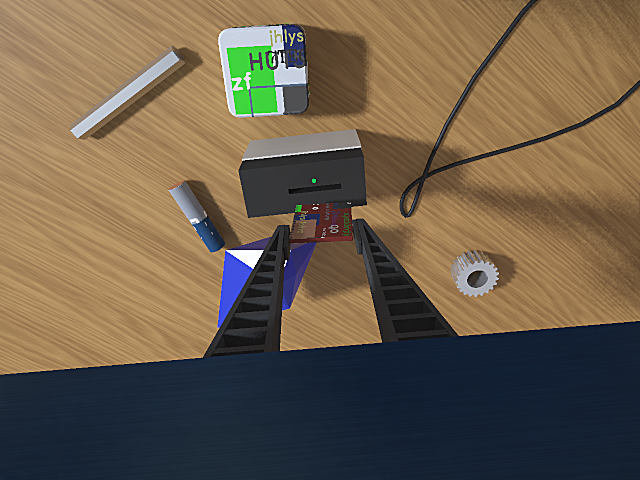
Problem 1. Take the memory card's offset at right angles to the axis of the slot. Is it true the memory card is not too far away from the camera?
No
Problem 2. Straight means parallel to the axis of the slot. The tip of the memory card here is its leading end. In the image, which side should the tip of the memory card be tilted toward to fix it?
Left
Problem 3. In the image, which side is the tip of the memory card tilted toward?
Right
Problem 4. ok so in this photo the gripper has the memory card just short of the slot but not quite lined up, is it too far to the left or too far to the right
too far to the right
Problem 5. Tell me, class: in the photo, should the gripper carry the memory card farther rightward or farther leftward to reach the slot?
It should carry it farther leftward.
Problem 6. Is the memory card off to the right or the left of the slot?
It's off to the right.
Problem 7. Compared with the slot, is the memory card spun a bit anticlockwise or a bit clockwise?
clockwise
